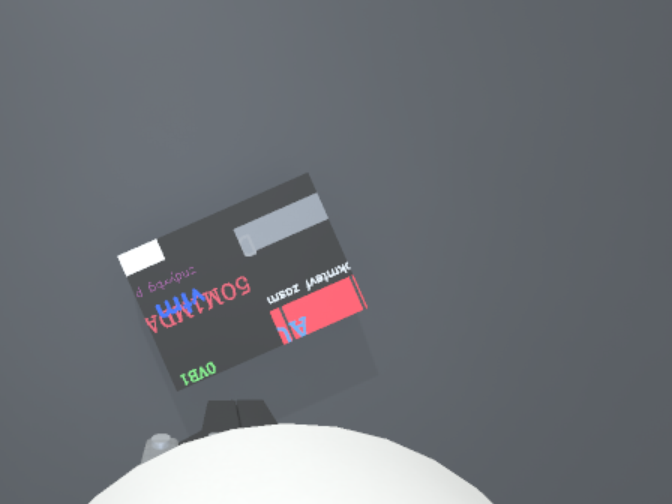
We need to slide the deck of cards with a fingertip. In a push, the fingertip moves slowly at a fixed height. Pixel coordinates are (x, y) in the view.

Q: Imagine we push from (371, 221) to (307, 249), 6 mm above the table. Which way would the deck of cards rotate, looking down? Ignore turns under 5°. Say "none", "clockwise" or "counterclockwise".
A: none
